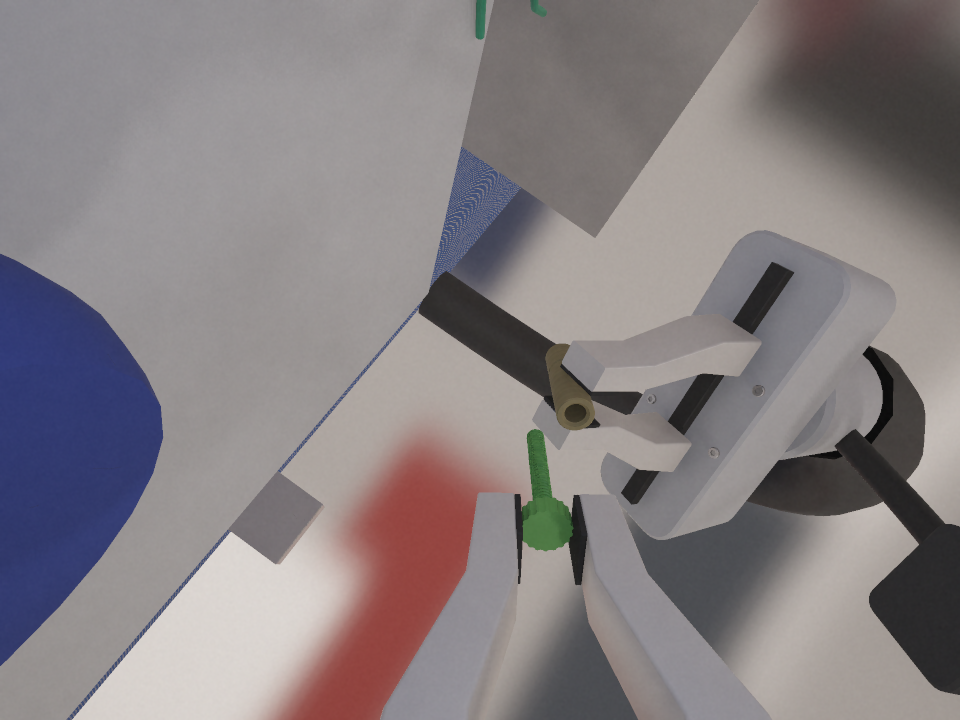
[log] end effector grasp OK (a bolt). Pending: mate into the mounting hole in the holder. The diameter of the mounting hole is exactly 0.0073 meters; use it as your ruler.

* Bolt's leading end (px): [535, 435]
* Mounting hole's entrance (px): [575, 414]
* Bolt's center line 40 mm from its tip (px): [544, 518]
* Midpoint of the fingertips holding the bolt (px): [545, 518]
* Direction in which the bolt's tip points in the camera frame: [0.01, -0.45, 0.89]
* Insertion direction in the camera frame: [0.01, -0.45, 0.89]
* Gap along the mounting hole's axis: 0 mm
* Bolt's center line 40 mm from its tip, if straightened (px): [544, 518]
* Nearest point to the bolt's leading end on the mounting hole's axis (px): [575, 415]
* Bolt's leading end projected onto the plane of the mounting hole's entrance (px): [535, 435]
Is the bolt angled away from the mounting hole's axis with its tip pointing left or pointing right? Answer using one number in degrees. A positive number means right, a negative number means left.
0.0
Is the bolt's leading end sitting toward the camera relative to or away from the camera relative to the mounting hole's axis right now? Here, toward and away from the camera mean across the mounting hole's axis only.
Away
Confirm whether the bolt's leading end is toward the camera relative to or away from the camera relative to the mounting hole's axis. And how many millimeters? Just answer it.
Away, 6 mm
